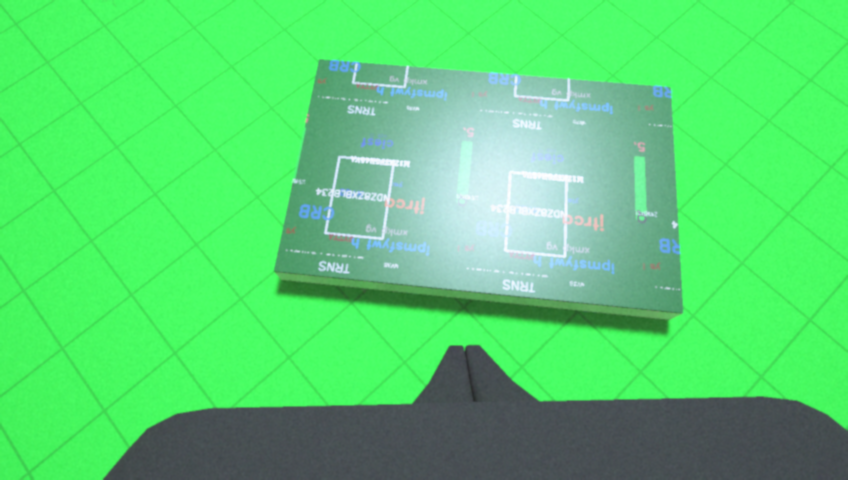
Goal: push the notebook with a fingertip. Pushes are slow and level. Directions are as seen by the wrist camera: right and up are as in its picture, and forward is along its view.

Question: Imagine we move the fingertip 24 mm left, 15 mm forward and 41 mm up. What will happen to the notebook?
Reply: It slides, and turns clockwise by about 20° (seen from above).

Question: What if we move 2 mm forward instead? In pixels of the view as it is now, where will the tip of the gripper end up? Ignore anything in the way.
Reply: (464, 367)

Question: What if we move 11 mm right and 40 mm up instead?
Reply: (498, 242)
